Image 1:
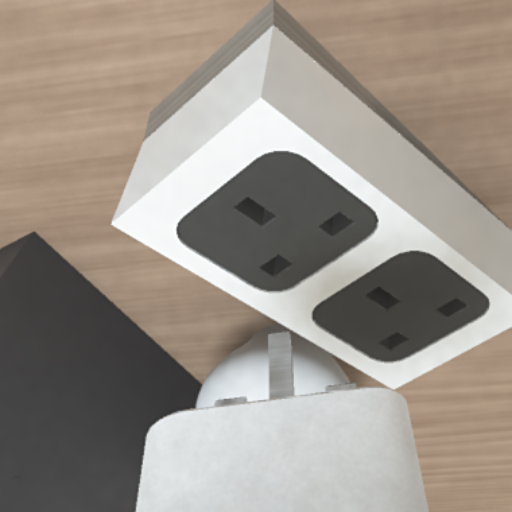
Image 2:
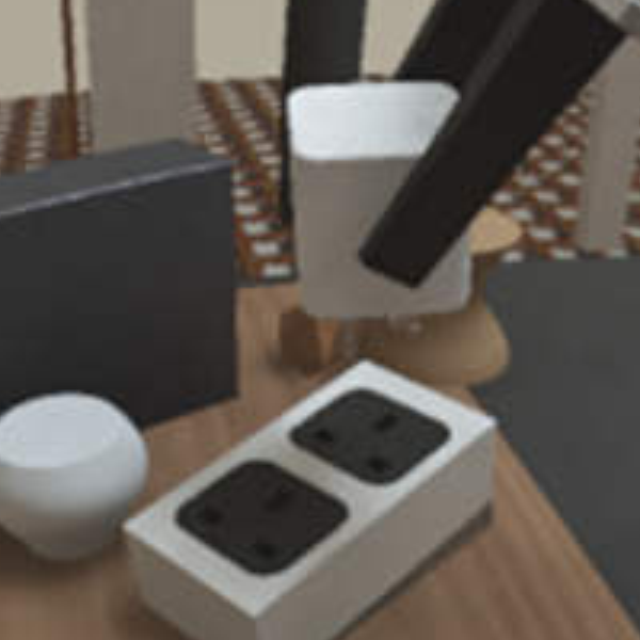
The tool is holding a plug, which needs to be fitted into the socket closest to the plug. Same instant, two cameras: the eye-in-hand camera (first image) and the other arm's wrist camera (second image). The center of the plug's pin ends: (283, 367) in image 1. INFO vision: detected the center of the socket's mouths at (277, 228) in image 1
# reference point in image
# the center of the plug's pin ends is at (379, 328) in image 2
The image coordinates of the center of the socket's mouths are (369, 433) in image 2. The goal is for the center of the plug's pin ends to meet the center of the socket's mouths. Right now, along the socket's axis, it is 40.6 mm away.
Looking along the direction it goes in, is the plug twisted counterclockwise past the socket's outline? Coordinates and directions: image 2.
No.
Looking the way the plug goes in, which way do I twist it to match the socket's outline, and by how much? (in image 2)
Counterclockwise, 43°
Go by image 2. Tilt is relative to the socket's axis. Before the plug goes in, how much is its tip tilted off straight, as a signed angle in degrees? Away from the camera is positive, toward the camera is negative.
+6°
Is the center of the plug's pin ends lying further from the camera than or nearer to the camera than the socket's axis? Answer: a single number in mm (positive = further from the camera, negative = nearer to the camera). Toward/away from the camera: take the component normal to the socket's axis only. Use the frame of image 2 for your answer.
-4.3
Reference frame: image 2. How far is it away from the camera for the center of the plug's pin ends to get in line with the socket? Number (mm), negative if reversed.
4.3
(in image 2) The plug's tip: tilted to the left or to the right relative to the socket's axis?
left
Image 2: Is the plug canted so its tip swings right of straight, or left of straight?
Left
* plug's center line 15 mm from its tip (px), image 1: (286, 443)
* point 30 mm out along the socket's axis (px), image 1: (266, 332)
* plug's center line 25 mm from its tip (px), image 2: (379, 253)
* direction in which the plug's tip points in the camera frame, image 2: [0.01, 0.65, 0.76]
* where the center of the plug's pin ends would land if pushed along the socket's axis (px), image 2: (383, 441)
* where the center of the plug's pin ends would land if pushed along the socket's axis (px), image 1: (295, 217)
